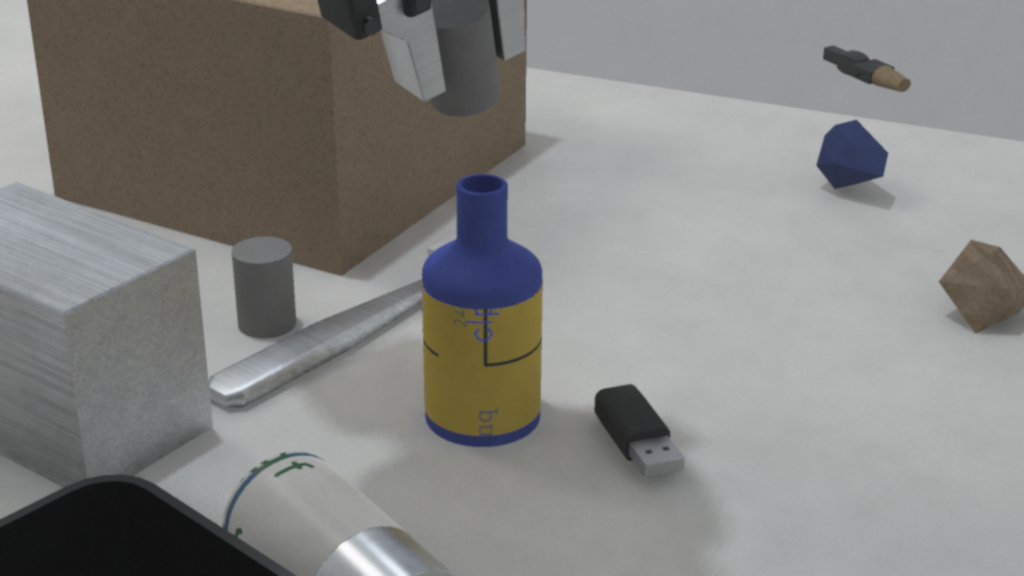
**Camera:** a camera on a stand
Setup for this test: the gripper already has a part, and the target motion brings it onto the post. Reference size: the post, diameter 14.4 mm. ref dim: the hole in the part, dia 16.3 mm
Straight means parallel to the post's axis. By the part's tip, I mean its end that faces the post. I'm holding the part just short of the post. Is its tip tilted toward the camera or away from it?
Away from the camera.
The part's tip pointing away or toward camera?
away
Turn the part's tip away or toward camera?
toward
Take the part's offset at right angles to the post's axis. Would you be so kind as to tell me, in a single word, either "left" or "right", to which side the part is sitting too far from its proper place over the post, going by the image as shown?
left
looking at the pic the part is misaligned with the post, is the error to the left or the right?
to the left
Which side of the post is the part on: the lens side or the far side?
the far side
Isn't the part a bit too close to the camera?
No
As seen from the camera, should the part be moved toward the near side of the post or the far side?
near
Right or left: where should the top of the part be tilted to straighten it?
right
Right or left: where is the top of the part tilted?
left
